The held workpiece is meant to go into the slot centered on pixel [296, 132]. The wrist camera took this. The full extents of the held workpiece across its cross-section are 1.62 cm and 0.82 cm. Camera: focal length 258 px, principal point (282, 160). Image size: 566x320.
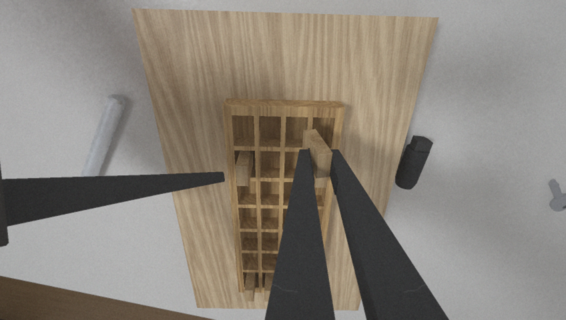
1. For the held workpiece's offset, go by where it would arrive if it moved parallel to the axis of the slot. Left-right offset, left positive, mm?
-7.4 mm

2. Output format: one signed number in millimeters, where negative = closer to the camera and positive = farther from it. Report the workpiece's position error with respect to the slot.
3.0

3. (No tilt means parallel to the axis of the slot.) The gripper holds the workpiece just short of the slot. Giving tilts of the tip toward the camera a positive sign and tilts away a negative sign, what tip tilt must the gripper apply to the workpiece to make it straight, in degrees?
-5°

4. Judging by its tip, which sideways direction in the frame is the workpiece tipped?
Left

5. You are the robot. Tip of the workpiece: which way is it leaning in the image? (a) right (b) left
b
